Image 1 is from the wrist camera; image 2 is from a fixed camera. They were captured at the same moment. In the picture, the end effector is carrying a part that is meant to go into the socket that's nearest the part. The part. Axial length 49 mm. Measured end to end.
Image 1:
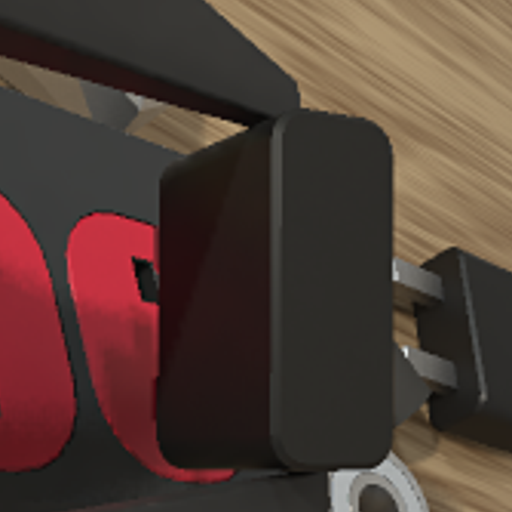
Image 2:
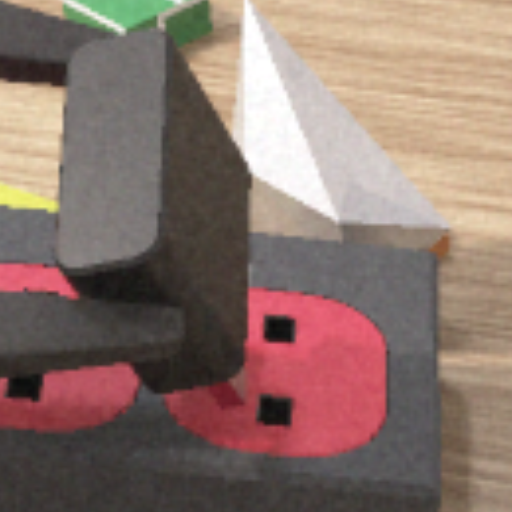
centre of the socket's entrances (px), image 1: x=163, y=345
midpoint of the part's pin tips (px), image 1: x=164, y=324
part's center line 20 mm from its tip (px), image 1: x=225, y=312
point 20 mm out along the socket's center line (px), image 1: x=263, y=293
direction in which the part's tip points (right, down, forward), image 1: [-0.57, 0.06, 0.82]
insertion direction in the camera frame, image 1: [-0.81, 0.38, 0.44]
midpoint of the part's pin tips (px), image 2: x=237, y=332
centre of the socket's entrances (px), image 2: x=277, y=368
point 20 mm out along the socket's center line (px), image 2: x=289, y=264
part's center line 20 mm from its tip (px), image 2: x=189, y=261
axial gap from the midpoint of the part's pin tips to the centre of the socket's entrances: 6 mm
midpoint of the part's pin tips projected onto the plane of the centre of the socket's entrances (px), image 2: x=233, y=365
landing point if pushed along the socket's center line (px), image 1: x=133, y=341
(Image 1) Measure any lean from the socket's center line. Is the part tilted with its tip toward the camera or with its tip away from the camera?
It's tilted 31.7° with its tip away from the camera.
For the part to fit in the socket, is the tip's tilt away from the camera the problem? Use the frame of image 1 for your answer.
Yes
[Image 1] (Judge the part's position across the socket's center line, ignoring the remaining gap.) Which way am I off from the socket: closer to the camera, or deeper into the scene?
Closer to the camera.
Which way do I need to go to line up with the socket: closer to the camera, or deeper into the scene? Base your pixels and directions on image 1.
Deeper into the scene.
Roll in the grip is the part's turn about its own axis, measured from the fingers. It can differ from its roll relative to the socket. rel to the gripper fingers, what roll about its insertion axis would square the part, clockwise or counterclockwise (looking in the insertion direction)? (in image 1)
counterclockwise
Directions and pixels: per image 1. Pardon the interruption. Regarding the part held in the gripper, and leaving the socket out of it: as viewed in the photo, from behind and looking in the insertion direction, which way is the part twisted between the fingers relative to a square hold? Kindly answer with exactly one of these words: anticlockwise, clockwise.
clockwise
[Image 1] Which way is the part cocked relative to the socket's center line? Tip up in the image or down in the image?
up
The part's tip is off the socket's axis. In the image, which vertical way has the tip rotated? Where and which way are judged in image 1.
Up
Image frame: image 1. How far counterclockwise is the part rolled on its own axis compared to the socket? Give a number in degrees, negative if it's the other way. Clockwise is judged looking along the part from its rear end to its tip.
-1.6
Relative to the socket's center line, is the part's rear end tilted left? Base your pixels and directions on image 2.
yes
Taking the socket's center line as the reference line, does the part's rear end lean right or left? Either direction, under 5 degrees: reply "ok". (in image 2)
left
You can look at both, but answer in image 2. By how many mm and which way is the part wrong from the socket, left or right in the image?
7 mm left
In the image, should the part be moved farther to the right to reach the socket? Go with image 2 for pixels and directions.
Yes
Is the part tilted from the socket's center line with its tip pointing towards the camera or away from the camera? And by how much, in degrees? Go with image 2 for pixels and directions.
22.2 degrees away
